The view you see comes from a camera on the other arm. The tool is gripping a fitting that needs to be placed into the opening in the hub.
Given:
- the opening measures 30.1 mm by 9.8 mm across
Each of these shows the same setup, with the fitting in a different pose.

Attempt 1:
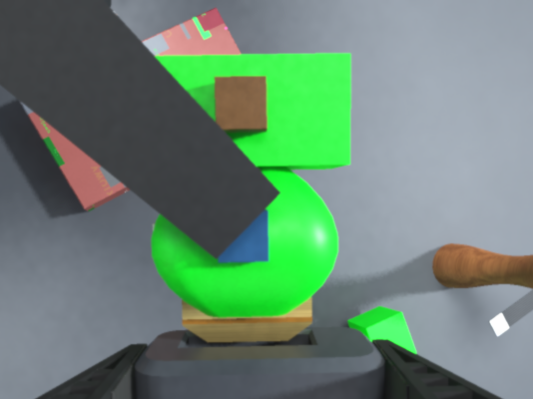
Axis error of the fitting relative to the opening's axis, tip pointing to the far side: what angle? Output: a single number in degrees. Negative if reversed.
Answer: 0.0

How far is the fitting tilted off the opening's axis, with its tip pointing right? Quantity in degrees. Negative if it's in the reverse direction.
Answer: 0.0

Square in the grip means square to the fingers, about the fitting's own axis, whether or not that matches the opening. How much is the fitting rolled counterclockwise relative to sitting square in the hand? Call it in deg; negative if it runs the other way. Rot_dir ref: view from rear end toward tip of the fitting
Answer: 0.0

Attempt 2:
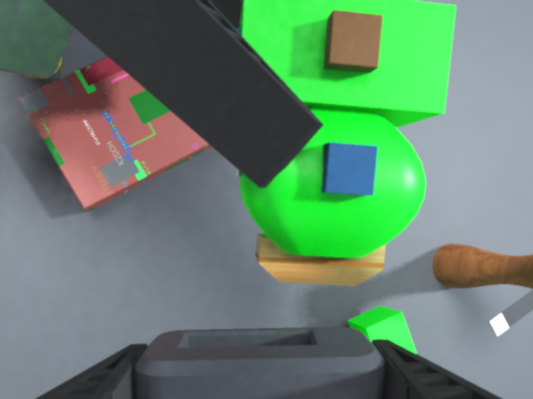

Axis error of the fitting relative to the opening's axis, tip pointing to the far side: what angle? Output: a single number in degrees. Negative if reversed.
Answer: 0.1

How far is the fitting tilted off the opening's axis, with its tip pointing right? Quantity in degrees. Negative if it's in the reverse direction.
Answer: -4.7

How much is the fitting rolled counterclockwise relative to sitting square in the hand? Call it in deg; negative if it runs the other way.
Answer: 31.8

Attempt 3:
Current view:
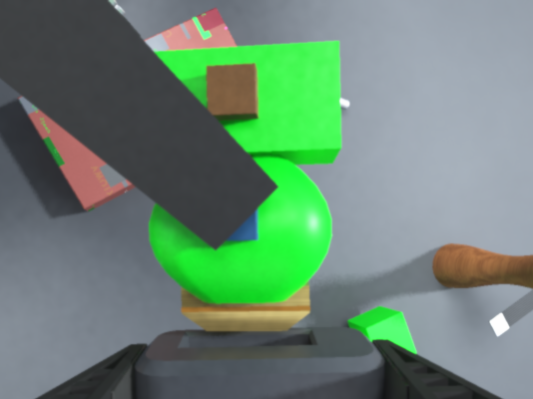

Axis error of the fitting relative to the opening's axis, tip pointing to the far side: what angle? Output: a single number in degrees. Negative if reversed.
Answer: -4.5

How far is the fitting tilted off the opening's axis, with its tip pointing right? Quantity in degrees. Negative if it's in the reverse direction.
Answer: 0.3

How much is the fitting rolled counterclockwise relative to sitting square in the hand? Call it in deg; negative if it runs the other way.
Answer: -5.3

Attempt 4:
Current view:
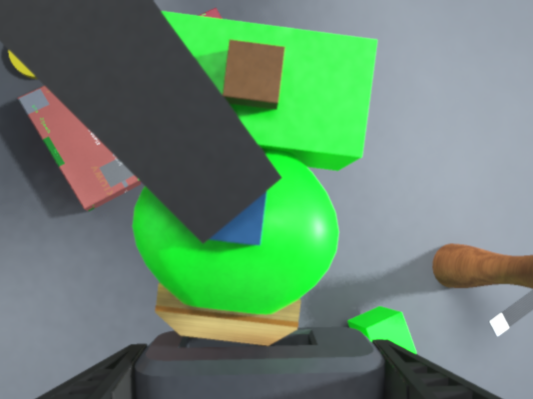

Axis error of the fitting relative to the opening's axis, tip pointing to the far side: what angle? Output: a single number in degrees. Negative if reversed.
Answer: -3.5

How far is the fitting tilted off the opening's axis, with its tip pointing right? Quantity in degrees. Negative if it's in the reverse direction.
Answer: -8.2

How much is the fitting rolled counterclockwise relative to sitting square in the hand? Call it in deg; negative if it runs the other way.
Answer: -0.3

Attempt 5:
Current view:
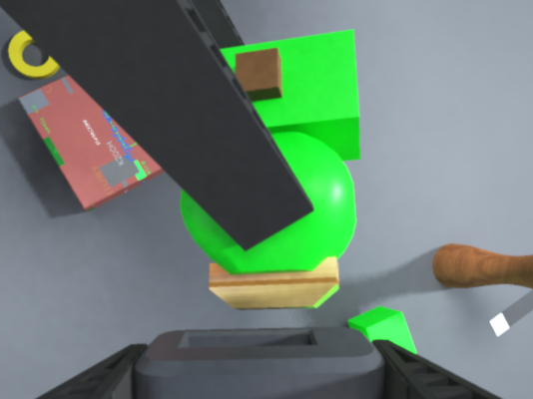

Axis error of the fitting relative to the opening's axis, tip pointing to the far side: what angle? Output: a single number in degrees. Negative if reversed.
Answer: -19.2

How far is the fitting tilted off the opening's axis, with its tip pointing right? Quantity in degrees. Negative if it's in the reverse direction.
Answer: -0.3

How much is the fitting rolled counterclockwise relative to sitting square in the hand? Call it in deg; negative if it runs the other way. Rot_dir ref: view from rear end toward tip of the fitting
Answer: -10.4

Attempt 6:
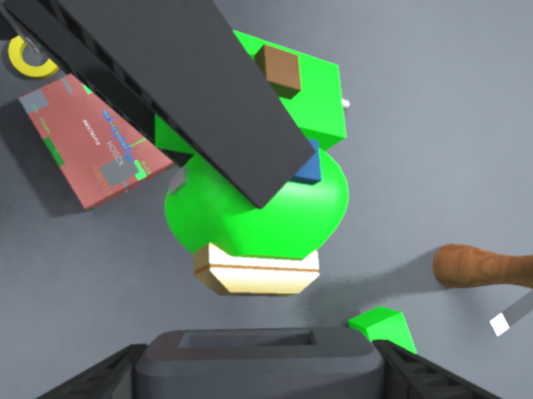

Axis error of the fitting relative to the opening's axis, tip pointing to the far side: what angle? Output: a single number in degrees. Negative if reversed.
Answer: -20.9

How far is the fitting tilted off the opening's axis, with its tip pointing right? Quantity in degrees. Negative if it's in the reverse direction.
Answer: 2.0

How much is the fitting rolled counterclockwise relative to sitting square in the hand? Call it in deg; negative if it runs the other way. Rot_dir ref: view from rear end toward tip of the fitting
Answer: 14.9

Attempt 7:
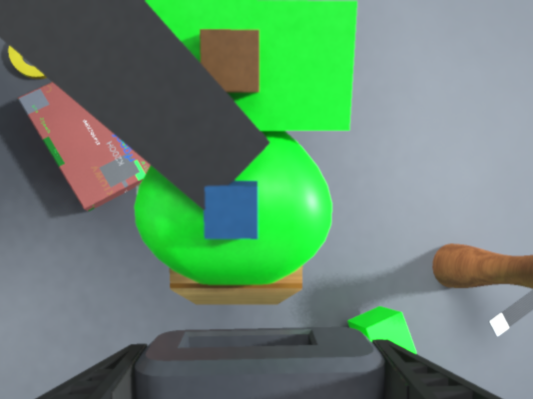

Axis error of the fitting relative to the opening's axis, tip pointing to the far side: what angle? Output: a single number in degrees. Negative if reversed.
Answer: 10.9

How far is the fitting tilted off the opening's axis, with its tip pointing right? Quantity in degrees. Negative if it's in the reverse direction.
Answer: -0.7

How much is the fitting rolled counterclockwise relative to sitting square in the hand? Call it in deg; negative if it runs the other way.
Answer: 0.1

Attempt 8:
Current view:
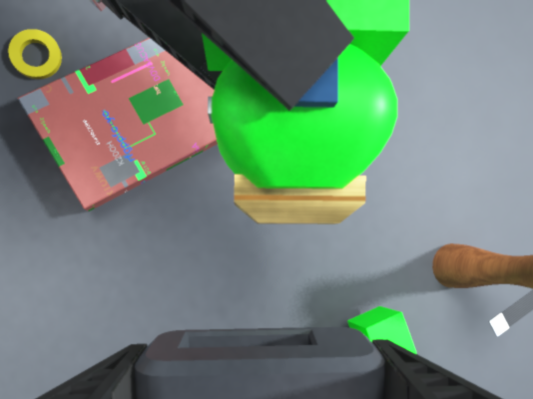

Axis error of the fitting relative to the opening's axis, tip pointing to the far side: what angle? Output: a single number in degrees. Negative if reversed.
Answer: -7.0

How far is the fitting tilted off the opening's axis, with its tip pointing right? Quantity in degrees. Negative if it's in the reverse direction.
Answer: -1.1

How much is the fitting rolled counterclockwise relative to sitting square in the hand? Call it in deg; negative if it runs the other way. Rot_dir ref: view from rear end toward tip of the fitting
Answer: -0.1
